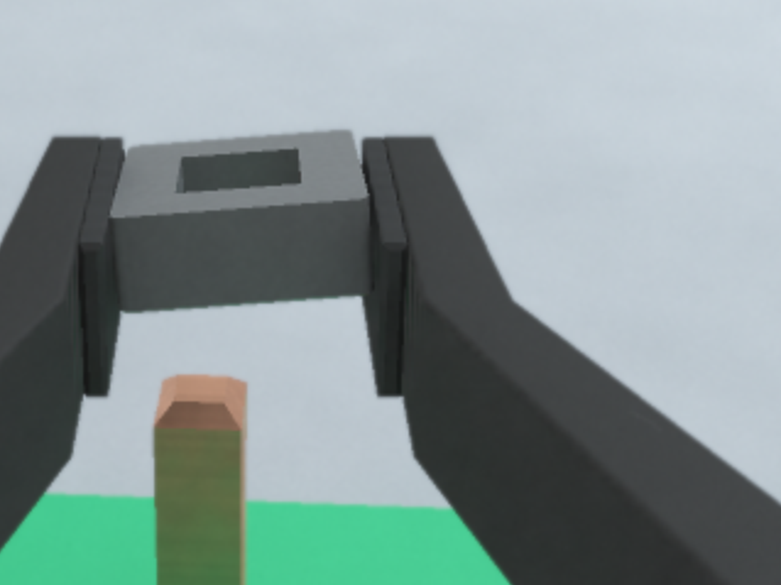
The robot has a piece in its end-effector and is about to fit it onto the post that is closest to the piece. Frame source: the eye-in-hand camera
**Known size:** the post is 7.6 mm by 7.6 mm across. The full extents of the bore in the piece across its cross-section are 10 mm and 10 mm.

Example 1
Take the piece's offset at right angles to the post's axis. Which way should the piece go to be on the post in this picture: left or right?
left
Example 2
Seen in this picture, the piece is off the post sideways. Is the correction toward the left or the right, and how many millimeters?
Toward the left, 4.0 mm
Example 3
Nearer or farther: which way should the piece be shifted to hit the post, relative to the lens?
Farther
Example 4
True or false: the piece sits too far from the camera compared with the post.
False
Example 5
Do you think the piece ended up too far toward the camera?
Yes
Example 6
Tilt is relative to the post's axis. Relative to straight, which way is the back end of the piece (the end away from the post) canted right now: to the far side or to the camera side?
Far side
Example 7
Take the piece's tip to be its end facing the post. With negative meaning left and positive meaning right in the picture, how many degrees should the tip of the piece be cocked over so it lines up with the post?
-5°
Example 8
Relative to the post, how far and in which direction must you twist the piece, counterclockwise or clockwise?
Twist it 3° clockwise.
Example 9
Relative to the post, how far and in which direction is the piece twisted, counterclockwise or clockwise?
It's twisted 3° counterclockwise.
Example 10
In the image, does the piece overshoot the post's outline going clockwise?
No.
